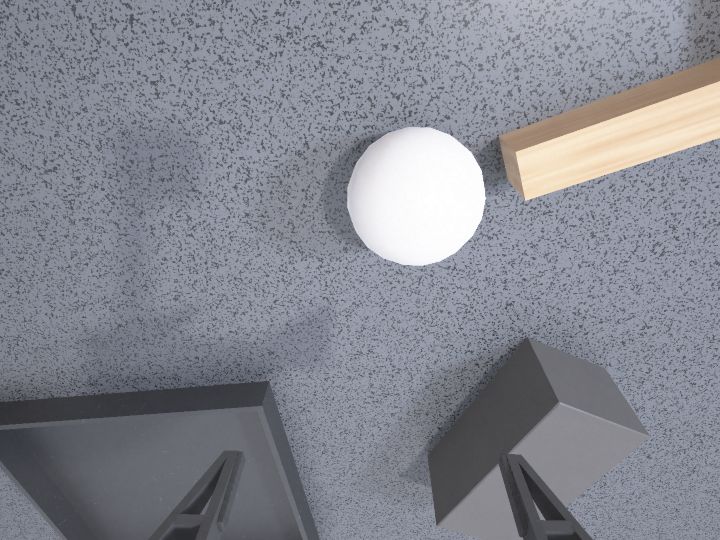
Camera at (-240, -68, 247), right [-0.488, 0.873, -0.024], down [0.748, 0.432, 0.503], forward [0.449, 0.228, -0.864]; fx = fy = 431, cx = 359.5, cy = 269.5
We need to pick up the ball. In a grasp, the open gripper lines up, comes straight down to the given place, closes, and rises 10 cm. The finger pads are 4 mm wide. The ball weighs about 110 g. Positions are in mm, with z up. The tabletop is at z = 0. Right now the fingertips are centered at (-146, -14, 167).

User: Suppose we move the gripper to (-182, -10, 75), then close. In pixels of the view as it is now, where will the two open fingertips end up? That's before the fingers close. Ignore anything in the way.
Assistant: (337, 228) and (505, 228)

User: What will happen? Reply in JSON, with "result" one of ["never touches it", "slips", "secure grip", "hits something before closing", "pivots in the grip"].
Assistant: {"result": "never touches it"}

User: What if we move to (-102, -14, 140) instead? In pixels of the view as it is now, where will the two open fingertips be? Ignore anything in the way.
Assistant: (221, 456) and (409, 459)

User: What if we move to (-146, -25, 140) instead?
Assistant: (236, 373) and (452, 375)

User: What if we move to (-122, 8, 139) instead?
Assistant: (294, 445) and (487, 447)
